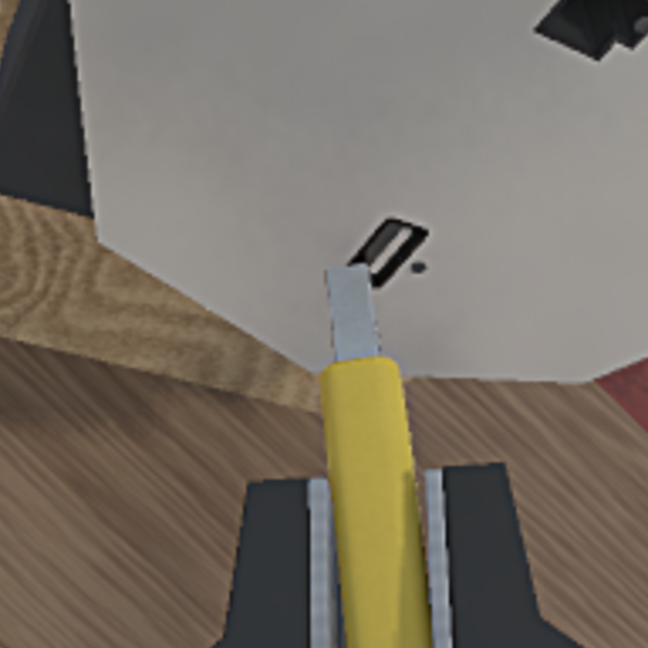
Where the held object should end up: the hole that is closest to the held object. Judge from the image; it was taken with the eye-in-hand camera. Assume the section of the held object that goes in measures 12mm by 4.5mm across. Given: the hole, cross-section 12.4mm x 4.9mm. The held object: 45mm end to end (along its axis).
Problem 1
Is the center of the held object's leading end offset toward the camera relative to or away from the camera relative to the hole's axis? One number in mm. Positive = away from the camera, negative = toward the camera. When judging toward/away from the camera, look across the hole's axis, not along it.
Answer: -14.2
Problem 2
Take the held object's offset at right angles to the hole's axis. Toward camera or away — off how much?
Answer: 14.2 mm toward the camera.
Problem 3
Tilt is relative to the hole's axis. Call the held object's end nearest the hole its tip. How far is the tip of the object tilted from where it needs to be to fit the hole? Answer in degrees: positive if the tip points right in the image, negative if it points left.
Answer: -4°
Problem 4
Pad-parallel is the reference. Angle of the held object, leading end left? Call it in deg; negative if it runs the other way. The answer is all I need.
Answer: 4
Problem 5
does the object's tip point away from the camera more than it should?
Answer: no
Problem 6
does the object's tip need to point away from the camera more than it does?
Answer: yes
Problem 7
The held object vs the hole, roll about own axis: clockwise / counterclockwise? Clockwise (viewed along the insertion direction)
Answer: Counterclockwise
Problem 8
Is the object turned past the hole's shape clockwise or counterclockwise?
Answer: counterclockwise
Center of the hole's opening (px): (383,254)
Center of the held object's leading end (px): (352,294)
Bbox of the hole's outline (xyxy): [343, 220, 424, 286]
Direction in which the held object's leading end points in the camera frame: [-0.10, -0.93, 0.36]
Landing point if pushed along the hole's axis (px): (348,181)
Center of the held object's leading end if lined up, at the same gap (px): (388,364)
